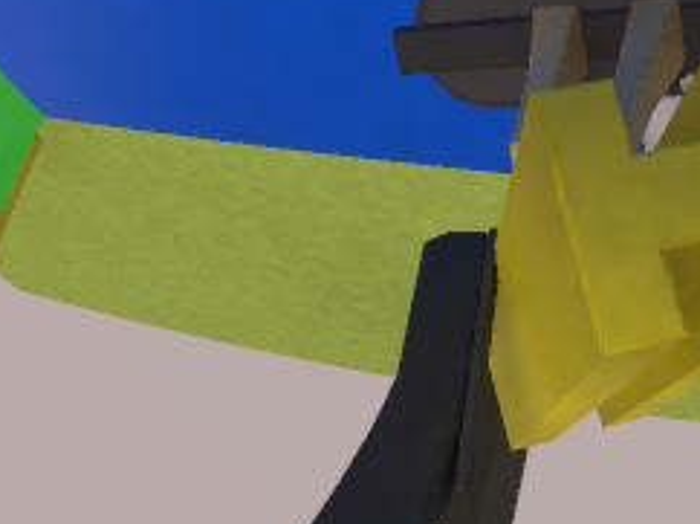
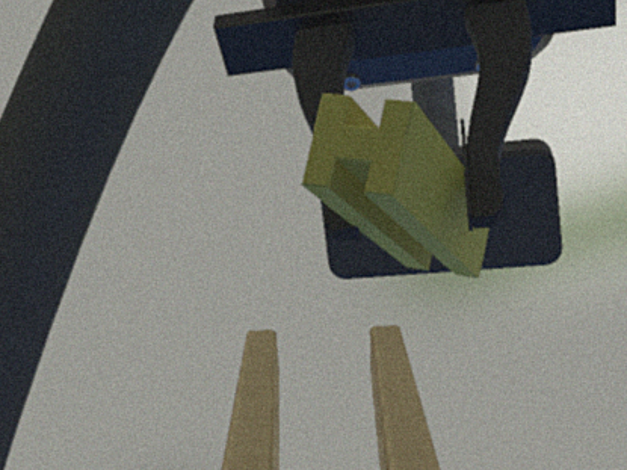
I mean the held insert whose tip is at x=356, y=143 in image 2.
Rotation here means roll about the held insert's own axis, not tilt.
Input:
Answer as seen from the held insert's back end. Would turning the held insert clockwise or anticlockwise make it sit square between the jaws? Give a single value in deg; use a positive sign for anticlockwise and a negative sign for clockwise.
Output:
-16
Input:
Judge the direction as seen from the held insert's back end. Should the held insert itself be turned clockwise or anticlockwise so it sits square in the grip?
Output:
Clockwise
